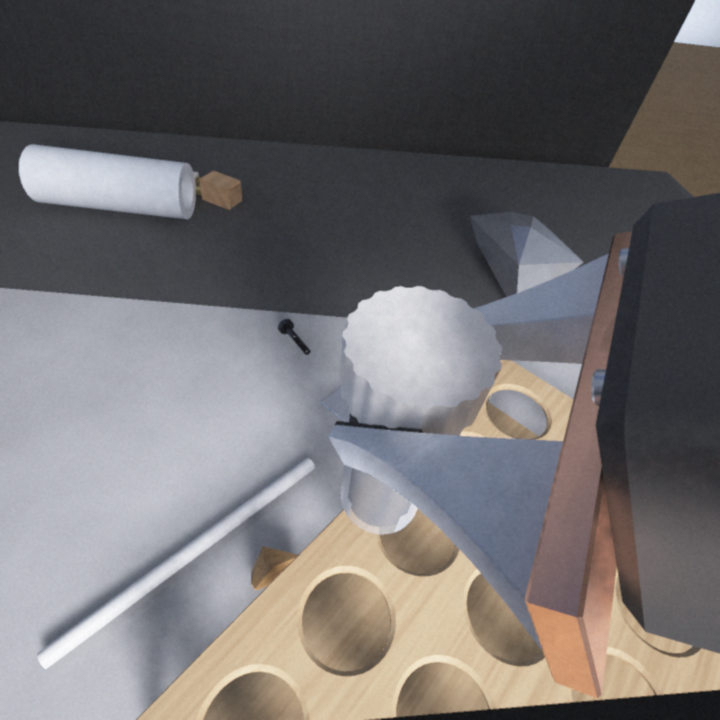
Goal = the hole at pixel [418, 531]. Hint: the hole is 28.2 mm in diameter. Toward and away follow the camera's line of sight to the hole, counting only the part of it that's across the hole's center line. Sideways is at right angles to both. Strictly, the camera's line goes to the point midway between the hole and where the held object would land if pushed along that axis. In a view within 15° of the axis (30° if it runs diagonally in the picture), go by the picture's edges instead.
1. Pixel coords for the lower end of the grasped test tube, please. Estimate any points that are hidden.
x=379, y=496

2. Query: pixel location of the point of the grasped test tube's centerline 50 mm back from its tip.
x=401, y=417

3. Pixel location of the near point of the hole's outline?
x=404, y=567

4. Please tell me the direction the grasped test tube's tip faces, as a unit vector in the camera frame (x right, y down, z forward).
[-0.08, 0.62, 0.78]

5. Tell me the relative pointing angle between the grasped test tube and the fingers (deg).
59 deg

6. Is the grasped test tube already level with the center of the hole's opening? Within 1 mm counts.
no

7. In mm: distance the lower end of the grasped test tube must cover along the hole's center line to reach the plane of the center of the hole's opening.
17.2 mm

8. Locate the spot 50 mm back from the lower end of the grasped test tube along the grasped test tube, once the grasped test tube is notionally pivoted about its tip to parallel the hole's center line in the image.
x=407, y=408

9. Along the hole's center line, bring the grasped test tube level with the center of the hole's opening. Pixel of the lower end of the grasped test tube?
x=372, y=517

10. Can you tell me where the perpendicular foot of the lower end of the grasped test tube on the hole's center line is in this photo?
x=428, y=510

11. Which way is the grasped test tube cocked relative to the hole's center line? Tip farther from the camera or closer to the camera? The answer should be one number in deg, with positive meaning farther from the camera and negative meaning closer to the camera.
4

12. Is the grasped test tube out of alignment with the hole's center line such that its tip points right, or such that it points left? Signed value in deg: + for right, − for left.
0

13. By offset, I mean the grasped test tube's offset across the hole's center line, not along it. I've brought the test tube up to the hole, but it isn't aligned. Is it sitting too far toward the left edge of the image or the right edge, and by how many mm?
The left edge, 16.7 mm

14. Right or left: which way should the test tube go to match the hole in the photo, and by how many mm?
Right, 16.7 mm
